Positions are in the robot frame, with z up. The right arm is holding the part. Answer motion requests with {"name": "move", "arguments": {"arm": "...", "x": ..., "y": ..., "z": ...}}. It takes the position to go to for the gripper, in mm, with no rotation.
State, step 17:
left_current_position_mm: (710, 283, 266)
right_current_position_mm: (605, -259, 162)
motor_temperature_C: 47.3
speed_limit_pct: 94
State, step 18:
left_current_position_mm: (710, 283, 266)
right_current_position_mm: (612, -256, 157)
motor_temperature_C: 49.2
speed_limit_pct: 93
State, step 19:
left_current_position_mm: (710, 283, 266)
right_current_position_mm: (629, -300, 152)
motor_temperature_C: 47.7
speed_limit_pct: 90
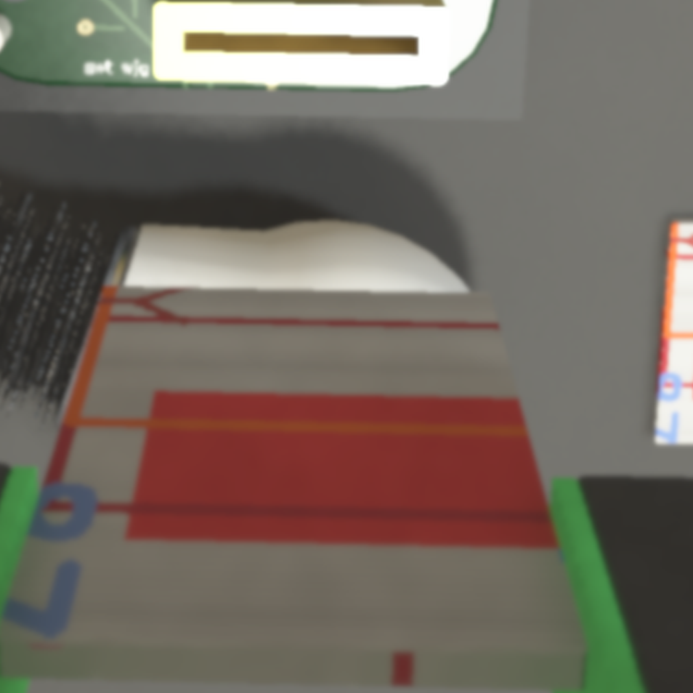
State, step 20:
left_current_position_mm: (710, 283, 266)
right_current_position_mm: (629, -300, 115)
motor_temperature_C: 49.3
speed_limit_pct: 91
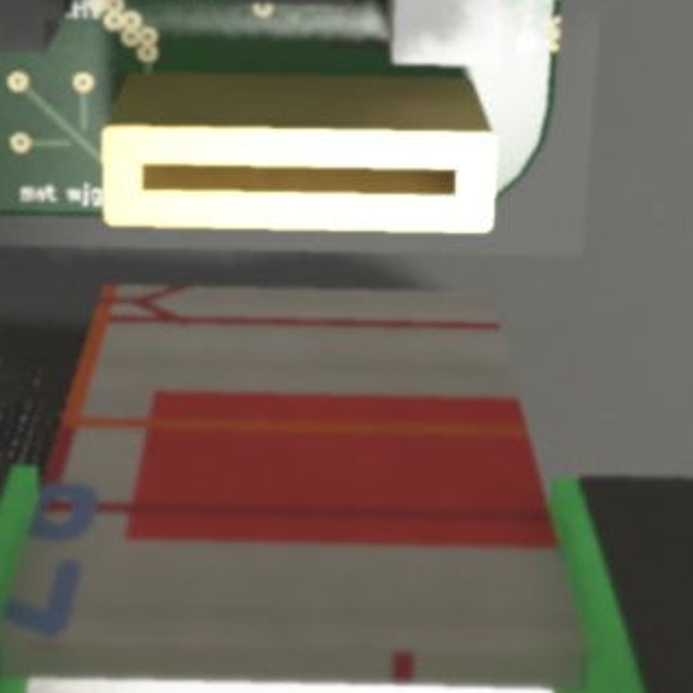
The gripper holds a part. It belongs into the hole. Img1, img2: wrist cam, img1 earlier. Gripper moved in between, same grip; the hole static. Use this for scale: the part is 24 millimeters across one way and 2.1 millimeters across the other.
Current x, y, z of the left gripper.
(710, 283, 266)
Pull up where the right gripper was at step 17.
(605, -259, 162)
